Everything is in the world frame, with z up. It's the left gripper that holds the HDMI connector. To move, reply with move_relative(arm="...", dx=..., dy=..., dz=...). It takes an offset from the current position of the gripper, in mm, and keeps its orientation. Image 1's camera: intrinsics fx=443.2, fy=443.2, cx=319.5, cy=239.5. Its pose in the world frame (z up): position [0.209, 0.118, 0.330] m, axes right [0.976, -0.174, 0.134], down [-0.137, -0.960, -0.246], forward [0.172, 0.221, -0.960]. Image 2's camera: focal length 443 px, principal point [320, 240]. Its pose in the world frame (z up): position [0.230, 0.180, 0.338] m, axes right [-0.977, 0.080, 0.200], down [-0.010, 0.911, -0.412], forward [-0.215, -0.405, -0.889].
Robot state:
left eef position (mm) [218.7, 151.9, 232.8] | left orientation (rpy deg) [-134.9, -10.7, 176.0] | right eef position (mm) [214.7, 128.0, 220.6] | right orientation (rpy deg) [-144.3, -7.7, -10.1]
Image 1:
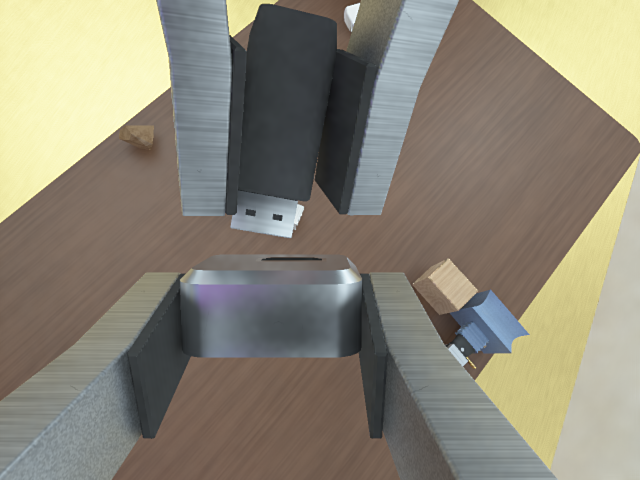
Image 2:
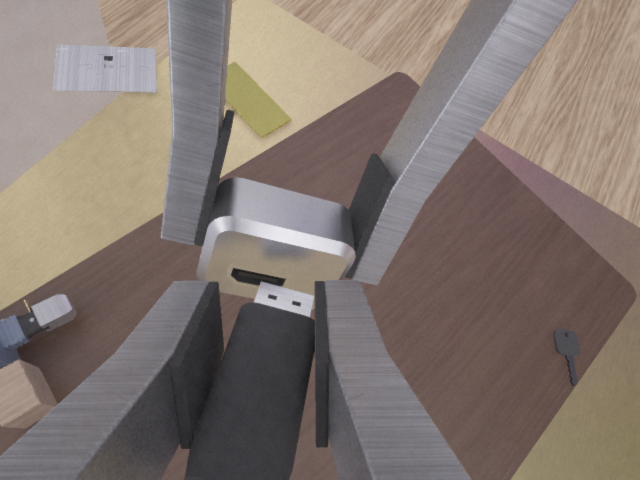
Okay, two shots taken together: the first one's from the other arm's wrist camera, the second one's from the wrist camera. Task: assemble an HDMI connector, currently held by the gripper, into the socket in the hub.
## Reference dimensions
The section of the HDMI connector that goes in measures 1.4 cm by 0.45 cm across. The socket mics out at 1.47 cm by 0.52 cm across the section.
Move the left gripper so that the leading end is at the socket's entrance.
move_relative(arm="left", dx=6.7, dy=-6.2, dz=-6.2)
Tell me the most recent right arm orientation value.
[-144.3, -7.7, -10.1]
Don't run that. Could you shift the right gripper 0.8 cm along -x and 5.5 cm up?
move_relative(arm="right", dx=-8.0, dy=0.0, dz=55.0)
